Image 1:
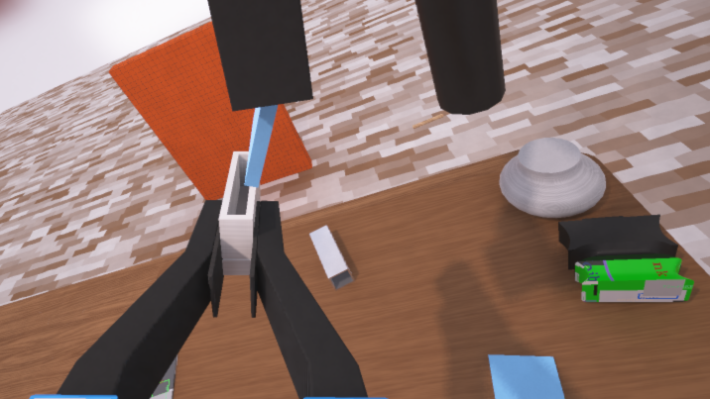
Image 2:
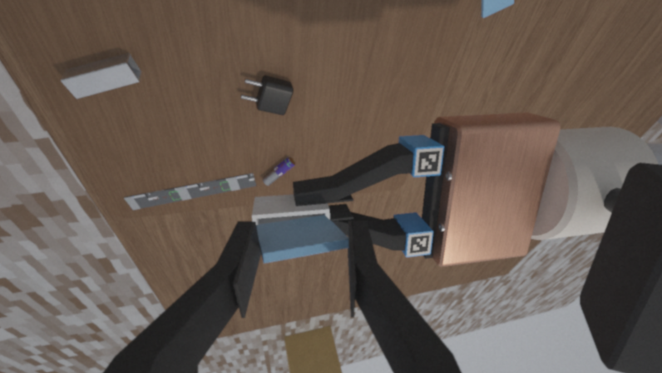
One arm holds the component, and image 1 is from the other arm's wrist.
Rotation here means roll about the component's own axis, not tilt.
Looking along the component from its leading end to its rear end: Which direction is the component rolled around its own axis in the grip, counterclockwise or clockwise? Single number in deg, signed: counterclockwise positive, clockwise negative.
-3
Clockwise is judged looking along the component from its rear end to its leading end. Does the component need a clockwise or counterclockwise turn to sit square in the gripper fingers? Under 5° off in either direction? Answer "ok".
ok
